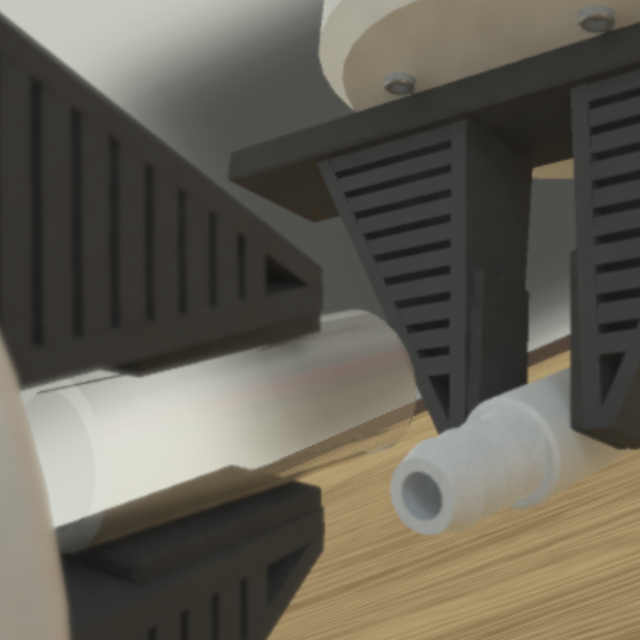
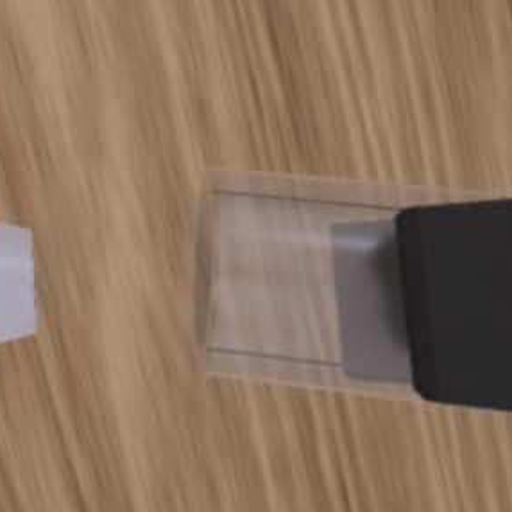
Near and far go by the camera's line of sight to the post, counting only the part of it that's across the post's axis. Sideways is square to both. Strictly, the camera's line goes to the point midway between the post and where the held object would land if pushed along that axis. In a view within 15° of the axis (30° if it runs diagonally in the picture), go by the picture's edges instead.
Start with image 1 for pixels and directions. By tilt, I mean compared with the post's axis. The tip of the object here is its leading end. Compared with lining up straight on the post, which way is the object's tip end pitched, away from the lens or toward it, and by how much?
Toward the lens, 5.9°
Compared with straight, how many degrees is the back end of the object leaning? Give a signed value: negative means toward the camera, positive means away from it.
+5.9°
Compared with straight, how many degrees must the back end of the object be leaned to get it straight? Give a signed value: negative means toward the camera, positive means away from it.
-5.9°
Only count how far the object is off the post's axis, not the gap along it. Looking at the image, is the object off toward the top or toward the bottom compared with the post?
It's off toward the top of the image.
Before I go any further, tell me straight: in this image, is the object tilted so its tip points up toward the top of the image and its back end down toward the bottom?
No
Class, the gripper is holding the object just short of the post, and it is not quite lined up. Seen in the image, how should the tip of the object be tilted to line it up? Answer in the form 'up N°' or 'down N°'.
up 2.9°
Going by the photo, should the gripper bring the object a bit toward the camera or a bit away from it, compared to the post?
A bit away from the camera, 7.7 mm.
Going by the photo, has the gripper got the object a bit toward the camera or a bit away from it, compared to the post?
A bit toward the camera, 7.7 mm.
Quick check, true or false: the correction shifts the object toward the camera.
False
